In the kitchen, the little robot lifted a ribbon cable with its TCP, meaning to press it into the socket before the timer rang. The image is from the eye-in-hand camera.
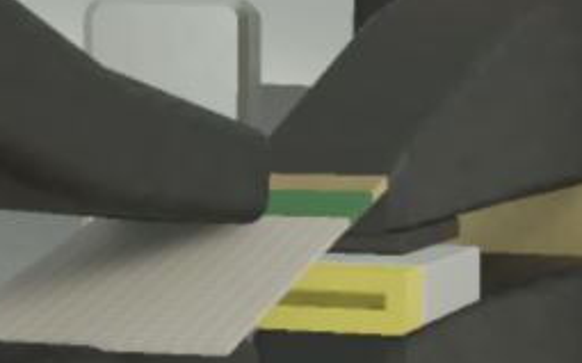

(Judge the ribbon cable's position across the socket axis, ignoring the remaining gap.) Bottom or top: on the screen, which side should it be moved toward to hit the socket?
bottom
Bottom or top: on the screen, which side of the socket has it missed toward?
top
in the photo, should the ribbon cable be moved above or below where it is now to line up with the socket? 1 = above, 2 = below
2
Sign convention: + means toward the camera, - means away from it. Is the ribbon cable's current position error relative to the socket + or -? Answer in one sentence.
The error is +.
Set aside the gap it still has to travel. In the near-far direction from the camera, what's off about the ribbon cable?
It's too near the camera.
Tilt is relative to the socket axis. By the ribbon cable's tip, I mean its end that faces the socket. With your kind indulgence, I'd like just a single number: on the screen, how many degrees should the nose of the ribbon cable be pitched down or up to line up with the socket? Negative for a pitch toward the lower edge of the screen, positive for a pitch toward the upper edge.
-13.1°
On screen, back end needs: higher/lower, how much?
Higher, 13.1°
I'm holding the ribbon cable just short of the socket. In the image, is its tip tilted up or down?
Up
